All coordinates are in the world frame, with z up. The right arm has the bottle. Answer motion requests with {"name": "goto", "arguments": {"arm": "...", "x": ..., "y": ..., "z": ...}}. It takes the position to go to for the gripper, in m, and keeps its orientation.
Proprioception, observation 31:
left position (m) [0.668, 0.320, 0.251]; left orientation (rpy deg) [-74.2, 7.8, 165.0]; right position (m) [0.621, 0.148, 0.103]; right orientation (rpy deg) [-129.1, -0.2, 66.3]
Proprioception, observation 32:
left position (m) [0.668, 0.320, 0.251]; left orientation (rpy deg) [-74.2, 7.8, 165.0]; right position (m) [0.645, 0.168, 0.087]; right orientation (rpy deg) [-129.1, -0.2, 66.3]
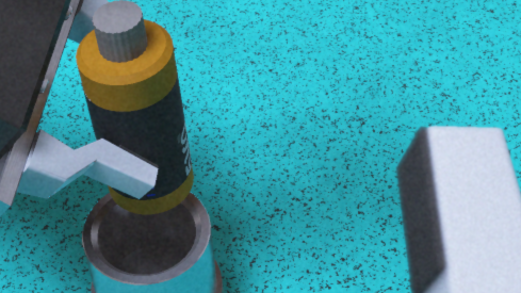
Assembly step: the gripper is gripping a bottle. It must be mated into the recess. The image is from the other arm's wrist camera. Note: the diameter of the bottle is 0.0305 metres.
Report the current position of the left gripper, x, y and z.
[0.668, 0.320, 0.251]
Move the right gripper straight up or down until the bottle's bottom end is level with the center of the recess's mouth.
{"name": "goto", "arguments": {"arm": "right", "x": 0.645, "y": 0.168, "z": 0.080}}
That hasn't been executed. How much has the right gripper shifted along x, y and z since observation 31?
[0.024, 0.020, -0.016]
